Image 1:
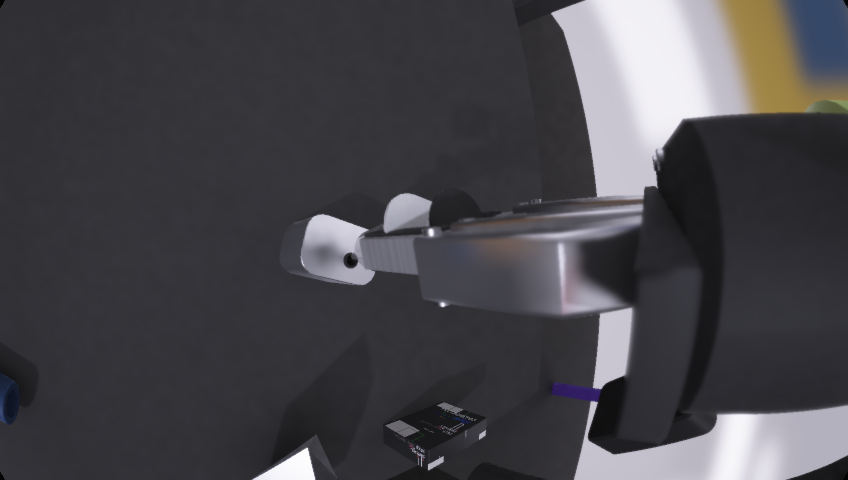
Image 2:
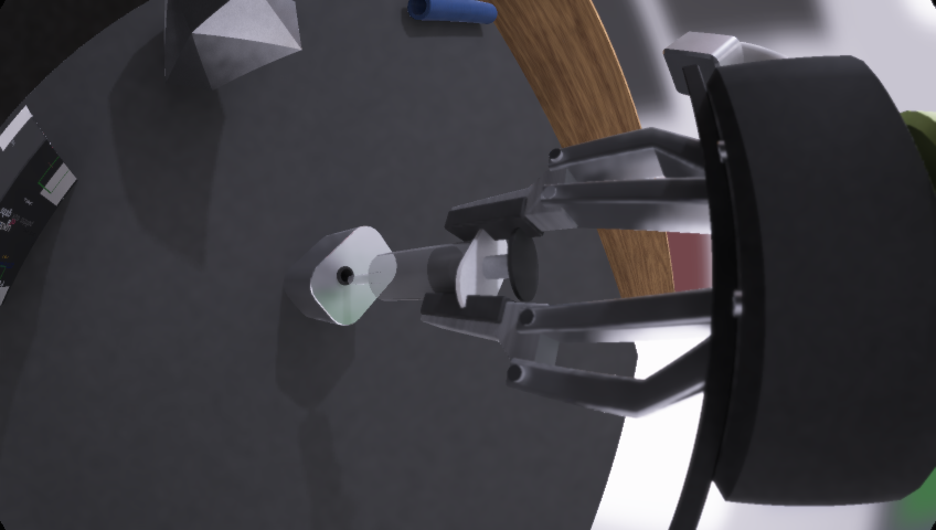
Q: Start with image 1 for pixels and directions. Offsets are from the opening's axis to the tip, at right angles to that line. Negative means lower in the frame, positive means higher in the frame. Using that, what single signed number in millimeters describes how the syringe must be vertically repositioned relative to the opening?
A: -2.7 mm
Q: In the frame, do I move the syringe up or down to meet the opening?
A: down
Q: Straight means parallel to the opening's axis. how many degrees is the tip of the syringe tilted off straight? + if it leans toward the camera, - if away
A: -7.2°
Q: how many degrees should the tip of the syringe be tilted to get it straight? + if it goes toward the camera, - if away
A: +7.2°
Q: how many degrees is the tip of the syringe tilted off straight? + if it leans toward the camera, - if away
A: -7.2°
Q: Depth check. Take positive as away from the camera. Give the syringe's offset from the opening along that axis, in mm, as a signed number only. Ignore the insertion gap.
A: +1.0
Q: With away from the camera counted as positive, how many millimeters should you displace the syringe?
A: -1.0 mm
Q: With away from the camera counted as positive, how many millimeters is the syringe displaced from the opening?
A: 1.0 mm
